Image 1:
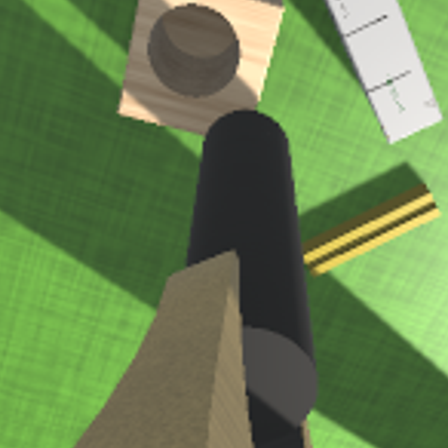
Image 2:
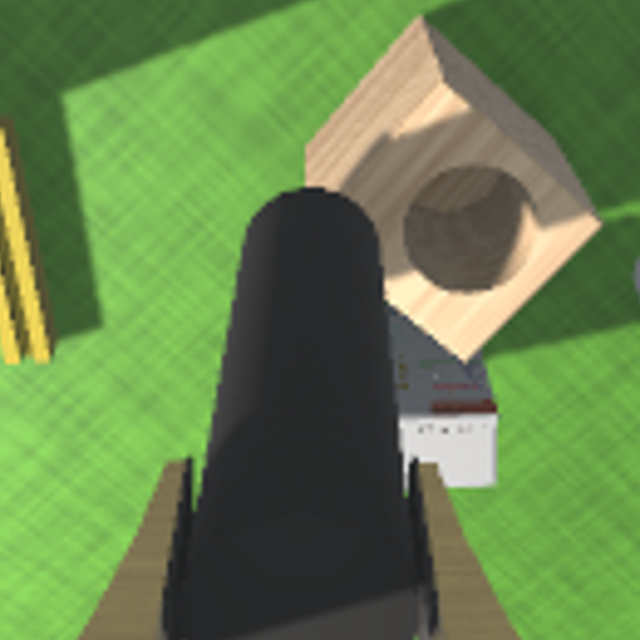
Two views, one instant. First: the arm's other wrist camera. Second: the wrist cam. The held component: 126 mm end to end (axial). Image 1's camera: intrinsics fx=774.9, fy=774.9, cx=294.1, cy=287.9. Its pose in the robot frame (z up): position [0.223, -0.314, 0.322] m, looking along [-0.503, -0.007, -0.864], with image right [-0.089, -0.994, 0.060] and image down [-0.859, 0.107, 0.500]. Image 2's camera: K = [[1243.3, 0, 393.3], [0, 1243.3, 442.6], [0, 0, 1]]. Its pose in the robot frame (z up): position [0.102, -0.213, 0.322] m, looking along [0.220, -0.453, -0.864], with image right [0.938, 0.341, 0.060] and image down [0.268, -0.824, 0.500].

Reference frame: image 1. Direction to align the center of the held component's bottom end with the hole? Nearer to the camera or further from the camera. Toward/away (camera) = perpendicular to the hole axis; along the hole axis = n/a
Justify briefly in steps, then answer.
Image 1: tip at (246, 152), hole at (194, 51)
Image 2: tip at (311, 254), hole at (471, 231)
Let g be the gap along the axis, d the offset away from image 1's camera, and s the offset to the right in image 1
s ≈ 19.4 mm
In image 1 it looks 26.8 mm out along the axis: 0.23 g + 0.96 d - 0.15 s = 26.8
In image 2 it looks -6.0 mm out along the axis: 0.37 g - 0.72 d + 0.59 s = -6.0
Solving: g = 8.9 mm, d = 28.8 mm
So: nearer
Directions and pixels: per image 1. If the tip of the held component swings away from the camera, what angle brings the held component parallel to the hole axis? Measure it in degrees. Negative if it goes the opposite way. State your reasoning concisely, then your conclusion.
Tip at (246, 152)
50 mm back along its center line: (245, 218)
If it were straight, that would be at (247, 214)
The difference has a component of 3.6 px further from the camera
At about 3.28 px/mm, that's 3.6 / 3.28 = 1.1 mm
Its rear end leans asin(1.1 / 50) = 1° that way, so its tip points nearer to the camera
So: 1
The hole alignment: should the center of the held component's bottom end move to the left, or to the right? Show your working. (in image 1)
Tip at (246, 152), hole at (194, 51)
Gap along the axis ≈ 9.0 mm
Pushed straight in, it lands at (246, 143)
Its miss has a component of 58.6 px to the right
Scale that way ≈ 3.02 px/mm
Offset = 58.6 / 3.02 = 19.4 mm
So: left
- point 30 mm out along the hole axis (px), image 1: (188, 76)
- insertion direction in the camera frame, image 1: [-0.06, -0.50, 0.86]
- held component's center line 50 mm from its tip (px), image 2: (308, 354)
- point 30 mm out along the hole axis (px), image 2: (488, 284)
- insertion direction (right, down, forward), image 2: [-0.06, -0.50, 0.86]
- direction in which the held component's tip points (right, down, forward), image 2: [-0.05, -0.48, 0.87]
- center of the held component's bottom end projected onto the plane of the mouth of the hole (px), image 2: (311, 239)
